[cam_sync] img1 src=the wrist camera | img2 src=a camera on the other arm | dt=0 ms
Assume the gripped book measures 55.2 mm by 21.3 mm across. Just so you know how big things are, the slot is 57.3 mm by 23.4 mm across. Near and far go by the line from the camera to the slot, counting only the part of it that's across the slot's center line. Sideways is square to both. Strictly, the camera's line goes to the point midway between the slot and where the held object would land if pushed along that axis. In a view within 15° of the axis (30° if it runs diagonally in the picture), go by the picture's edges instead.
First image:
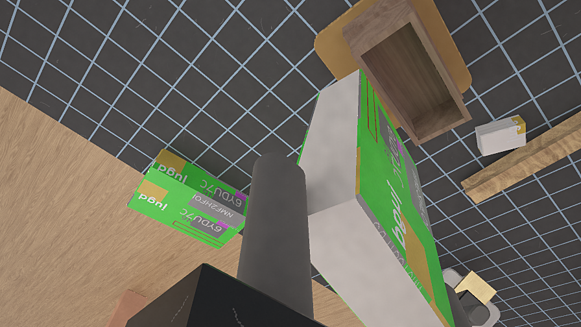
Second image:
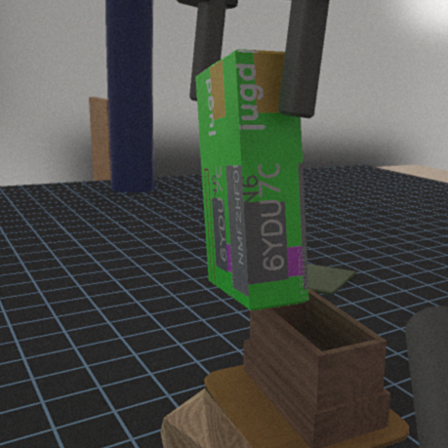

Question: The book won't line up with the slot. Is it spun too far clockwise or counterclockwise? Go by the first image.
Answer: It's spun 4° too far clockwise.
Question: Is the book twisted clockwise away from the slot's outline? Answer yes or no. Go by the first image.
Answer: Yes
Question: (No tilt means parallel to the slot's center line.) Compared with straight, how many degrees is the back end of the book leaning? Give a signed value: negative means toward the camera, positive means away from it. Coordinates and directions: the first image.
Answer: -8°
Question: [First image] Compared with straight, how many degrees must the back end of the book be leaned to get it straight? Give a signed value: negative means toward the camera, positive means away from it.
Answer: +8°
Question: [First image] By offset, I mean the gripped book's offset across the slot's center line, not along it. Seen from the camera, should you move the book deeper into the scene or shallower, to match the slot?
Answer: Shallower
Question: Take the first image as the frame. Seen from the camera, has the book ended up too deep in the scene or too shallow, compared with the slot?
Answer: Too deep
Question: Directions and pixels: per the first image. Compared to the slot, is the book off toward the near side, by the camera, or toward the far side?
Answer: Toward the far side, 4.9 mm.
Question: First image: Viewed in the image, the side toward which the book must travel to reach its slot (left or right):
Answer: Right
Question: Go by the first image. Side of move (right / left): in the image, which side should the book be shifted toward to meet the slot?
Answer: Right
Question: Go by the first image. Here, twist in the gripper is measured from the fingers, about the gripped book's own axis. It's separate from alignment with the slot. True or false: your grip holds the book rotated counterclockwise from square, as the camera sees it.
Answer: False
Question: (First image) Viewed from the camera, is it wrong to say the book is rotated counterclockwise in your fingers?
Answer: Yes
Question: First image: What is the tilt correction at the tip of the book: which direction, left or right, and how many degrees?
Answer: Left, 3°
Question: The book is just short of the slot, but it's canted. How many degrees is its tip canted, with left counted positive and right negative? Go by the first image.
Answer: -3°
